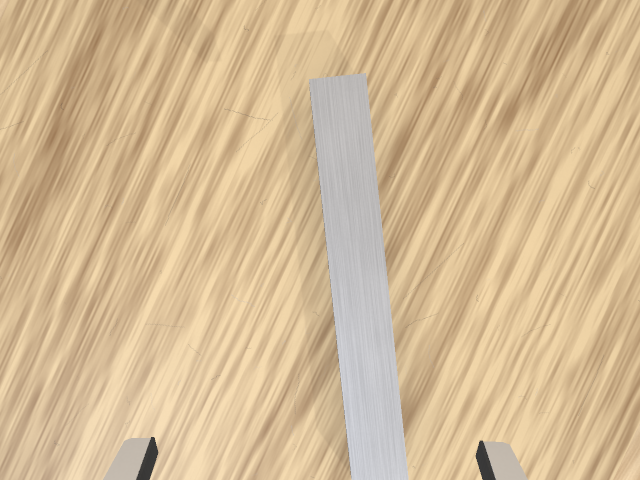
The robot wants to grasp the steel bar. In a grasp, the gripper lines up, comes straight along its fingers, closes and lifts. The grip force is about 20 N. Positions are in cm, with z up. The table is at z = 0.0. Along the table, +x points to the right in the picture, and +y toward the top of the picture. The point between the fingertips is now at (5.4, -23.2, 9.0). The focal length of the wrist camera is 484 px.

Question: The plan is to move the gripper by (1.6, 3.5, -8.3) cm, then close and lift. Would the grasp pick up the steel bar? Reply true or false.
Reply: true
